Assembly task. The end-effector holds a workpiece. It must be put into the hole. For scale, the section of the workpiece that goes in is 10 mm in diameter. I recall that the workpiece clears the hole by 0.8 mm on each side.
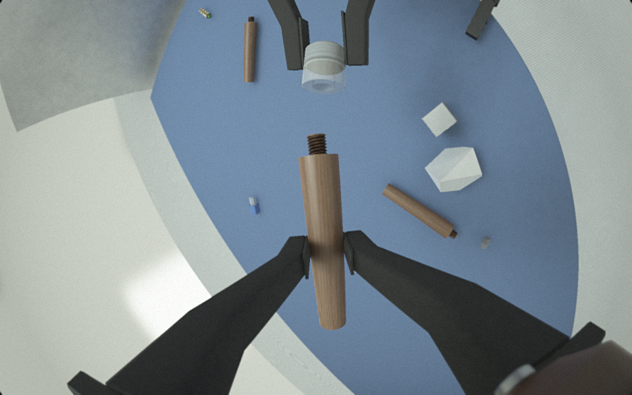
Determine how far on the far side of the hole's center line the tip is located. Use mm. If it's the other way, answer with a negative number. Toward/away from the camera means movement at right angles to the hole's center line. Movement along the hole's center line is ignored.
-2
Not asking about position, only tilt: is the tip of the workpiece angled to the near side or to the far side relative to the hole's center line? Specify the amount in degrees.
0.3 degrees to the near side
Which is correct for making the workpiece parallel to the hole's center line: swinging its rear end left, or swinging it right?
left
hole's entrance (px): (323,87)
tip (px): (316,135)
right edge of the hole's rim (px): (334,88)
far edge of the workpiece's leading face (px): (316,136)
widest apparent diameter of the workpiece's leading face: 19 px
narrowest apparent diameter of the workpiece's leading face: 3 px
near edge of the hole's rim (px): (323,83)
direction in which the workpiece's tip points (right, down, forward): [-0.09, -0.99, -0.11]
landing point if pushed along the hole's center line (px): (319,85)
